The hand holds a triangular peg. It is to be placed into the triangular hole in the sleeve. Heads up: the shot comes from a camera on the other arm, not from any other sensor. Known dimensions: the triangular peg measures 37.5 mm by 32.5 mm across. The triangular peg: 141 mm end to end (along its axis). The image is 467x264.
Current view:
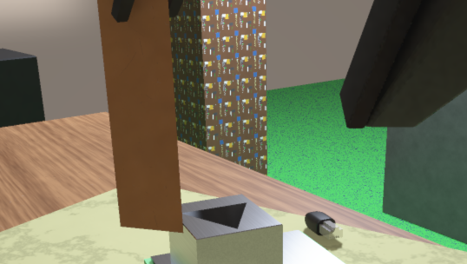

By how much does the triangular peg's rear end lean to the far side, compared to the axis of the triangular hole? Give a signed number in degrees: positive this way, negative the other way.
0.4
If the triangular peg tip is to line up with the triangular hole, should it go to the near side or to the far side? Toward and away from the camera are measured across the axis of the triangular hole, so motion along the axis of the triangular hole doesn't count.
far side
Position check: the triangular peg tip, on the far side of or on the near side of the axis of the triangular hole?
near side
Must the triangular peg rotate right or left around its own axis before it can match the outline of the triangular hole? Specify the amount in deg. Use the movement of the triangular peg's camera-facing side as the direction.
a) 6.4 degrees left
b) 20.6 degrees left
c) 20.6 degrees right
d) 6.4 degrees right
b
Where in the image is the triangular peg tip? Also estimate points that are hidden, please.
(159, 222)
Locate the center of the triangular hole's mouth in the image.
(221, 214)
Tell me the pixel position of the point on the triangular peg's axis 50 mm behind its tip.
(152, 134)
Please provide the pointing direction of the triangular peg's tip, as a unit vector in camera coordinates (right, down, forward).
[0.07, 0.95, 0.32]
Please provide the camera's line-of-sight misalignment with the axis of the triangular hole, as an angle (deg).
68.9 degrees
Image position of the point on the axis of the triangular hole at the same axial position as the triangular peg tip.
(221, 211)
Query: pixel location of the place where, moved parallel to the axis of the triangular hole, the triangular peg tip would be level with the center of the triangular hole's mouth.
(159, 225)
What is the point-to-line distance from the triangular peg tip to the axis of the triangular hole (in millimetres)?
36.9 mm
